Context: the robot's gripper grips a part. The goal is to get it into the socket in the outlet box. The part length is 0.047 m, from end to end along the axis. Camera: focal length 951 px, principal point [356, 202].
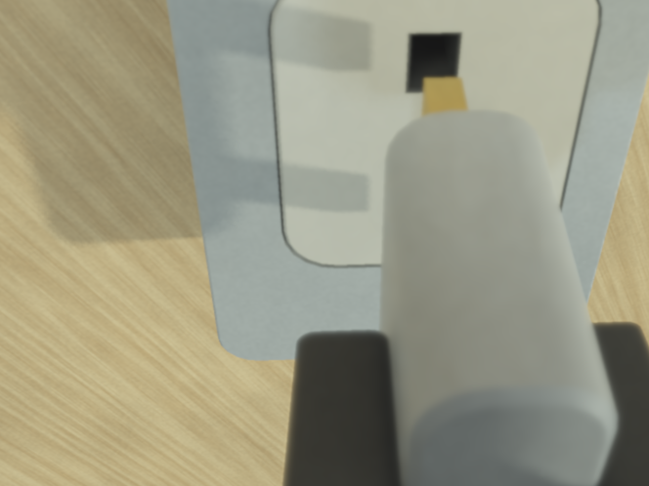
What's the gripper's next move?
It's lined up and straight, so guide it straight in.
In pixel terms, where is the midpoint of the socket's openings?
[427, 138]
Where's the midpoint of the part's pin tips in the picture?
[434, 174]
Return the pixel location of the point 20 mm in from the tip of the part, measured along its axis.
[453, 306]
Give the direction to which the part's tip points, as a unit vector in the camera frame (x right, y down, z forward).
[-0.04, -0.69, 0.72]
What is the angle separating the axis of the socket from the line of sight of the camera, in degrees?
40
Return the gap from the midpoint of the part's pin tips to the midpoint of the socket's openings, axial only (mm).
6.6
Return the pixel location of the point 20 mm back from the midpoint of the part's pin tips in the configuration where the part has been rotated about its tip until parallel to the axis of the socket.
[454, 306]
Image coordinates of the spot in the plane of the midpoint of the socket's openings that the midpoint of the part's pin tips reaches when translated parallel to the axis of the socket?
[428, 138]
